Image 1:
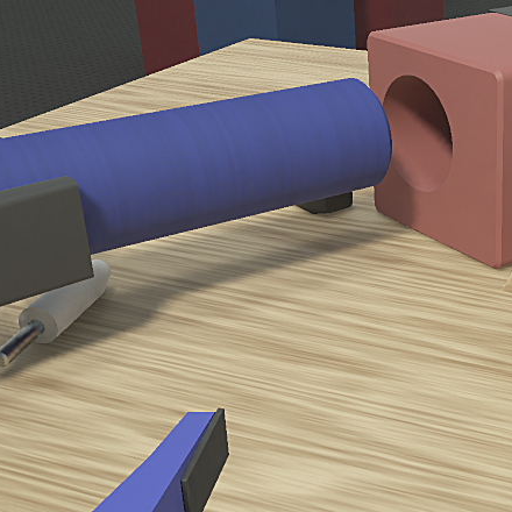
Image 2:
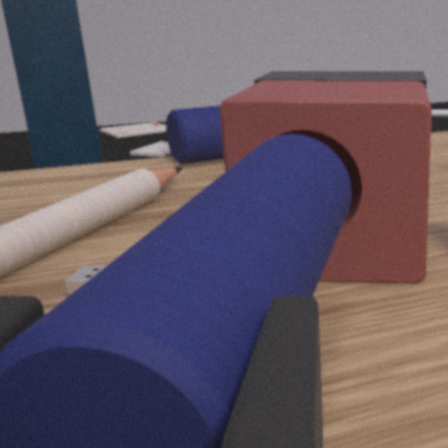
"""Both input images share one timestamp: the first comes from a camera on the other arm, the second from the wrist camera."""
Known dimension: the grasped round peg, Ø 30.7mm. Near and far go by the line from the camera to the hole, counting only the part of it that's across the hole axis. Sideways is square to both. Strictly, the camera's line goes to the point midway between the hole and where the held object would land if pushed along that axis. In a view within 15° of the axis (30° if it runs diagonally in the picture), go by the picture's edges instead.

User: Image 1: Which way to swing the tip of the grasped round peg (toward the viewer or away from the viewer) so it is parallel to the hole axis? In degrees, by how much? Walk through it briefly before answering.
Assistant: If it were straight, the grasped round peg would be seen about 58° from end-on
It's seen about 60° from end-on
Its tail end leans 60 - 58 = 2° away from the viewer, so its tip points toward the viewer
Final answer: 2 degrees away

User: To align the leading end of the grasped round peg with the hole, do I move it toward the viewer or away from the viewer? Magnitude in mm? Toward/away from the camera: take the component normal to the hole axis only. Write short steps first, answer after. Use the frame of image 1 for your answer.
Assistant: Image 1: tip at [366, 131], hole at [416, 134]
Image 2: tip at [296, 189], hole at [305, 187]
Let g be the gap along the axis, d the offset away from image 1's camera, and s the offset downward in image 1
s ≈ -3.9 mm
In image 1 it looks 13.6 mm out along the axis: 0.82 g + 0.57 d = 13.6
In image 2 it looks -1.8 mm across the axis (right is positive): -0.64 d + 0.77 s = -1.8
Solving: g = 17.9 mm, d = -1.9 mm
Final answer: 1.9 mm away

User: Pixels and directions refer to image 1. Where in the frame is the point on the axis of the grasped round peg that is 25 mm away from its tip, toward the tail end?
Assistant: [287, 148]

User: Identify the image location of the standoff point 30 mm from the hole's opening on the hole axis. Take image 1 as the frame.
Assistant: [330, 154]

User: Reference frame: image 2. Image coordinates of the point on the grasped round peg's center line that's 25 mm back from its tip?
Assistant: [275, 217]

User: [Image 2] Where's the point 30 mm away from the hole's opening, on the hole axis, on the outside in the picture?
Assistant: [288, 217]

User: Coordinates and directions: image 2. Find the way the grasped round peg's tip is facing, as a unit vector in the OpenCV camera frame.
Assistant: [0.08, -0.37, 0.92]

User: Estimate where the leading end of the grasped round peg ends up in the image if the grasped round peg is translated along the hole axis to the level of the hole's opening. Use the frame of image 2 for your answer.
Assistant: [306, 173]

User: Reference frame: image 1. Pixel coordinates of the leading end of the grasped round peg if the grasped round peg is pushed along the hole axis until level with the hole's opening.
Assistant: [416, 120]
